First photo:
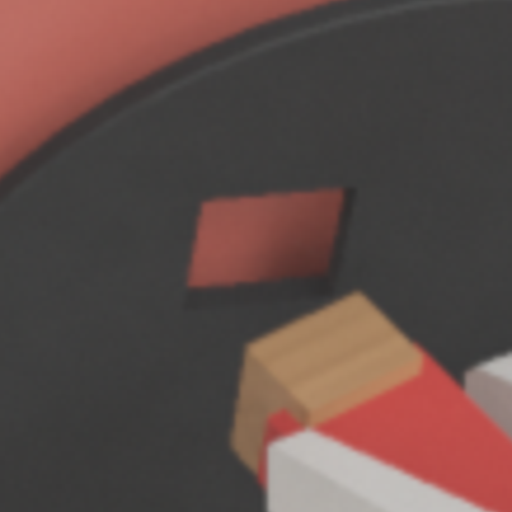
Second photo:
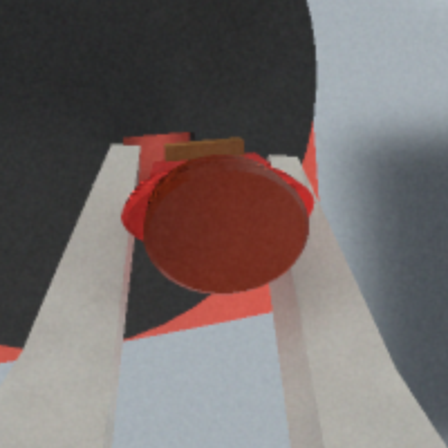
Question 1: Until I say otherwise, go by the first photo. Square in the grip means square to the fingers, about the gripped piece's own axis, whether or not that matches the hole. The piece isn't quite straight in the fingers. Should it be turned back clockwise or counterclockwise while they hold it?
It should be turned back clockwise, 9 degrees.
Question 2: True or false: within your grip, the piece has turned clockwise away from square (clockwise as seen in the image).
False
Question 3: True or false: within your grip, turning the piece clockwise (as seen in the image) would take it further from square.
False
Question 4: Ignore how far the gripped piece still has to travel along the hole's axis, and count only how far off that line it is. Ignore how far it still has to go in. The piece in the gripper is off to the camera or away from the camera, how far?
To the camera, 1 mm.
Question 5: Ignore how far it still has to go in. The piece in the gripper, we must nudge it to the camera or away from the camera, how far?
Away from the camera, 1 mm.
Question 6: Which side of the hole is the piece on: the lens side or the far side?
the lens side
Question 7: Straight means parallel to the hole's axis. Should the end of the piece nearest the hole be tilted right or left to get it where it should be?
right
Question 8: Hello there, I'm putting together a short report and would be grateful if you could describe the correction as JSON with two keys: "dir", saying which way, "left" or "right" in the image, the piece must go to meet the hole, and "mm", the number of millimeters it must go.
{"dir": "right", "mm": 2}
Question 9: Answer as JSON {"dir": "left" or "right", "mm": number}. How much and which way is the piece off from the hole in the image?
{"dir": "left", "mm": 2}
